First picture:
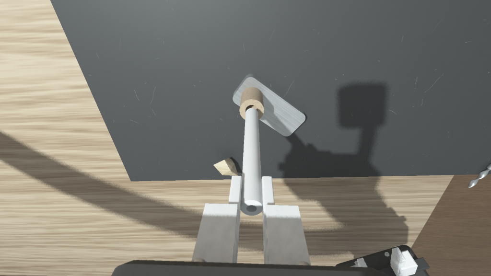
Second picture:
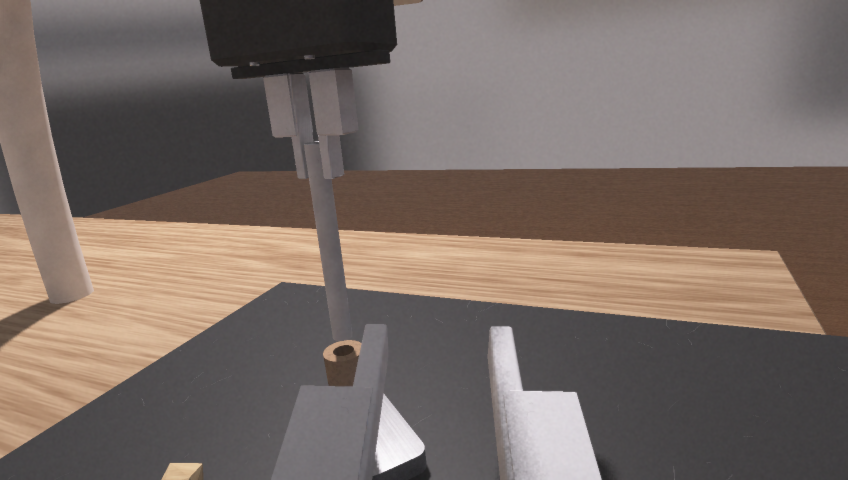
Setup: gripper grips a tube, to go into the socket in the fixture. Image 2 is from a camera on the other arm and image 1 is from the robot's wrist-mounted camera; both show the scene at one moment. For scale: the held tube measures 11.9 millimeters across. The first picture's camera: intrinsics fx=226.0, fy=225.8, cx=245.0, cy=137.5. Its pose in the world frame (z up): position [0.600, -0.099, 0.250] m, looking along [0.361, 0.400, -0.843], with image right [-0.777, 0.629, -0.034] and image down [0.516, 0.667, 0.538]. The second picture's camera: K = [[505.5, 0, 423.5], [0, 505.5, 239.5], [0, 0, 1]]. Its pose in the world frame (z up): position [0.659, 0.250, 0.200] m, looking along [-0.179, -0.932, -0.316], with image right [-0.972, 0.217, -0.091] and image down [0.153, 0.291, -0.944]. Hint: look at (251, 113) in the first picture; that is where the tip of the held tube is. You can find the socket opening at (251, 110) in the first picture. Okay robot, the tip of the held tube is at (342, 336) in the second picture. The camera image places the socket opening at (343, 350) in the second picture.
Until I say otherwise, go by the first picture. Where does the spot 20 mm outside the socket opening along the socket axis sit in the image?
(251, 120)
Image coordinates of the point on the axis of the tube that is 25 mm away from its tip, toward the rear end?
(251, 126)
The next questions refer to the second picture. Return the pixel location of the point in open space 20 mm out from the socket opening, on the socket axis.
(338, 320)
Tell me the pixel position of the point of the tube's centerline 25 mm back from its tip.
(337, 297)
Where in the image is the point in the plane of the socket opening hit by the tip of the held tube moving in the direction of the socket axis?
(344, 349)
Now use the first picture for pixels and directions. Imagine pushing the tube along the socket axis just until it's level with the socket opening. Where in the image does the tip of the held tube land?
(251, 109)
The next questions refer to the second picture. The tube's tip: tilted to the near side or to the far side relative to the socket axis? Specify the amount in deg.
0°
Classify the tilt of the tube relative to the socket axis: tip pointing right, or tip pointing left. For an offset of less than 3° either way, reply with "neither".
neither
